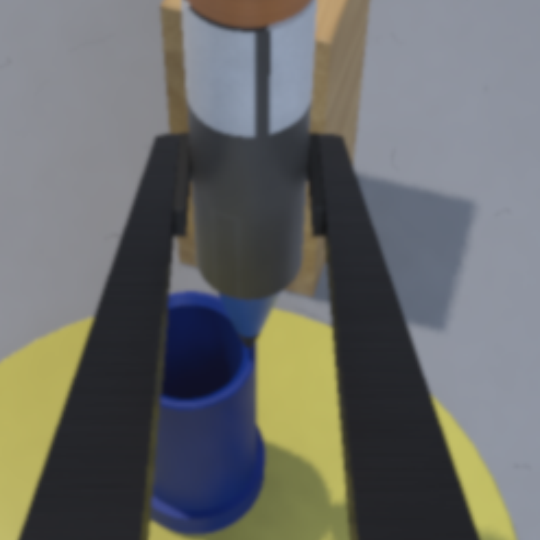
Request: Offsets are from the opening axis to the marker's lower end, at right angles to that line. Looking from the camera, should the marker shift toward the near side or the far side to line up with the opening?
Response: Far side
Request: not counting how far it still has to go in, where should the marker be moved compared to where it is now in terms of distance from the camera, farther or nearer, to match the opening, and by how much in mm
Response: farther, 1.1 mm
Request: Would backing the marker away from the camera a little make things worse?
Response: No
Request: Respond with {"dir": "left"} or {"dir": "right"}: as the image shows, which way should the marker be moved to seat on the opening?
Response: {"dir": "left"}
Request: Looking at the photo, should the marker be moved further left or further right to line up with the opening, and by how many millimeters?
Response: Further left, 11.8 mm
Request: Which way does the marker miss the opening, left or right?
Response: right
